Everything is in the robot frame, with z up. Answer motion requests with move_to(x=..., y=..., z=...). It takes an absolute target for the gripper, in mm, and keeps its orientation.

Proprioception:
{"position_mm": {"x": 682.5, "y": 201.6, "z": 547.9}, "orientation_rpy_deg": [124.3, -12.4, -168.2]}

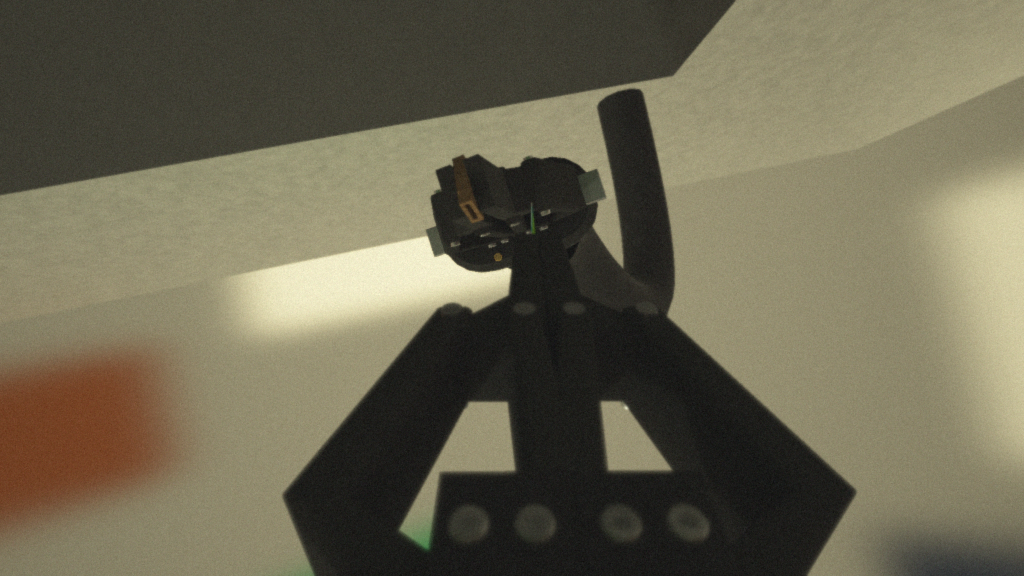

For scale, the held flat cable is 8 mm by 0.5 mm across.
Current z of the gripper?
547.9 mm
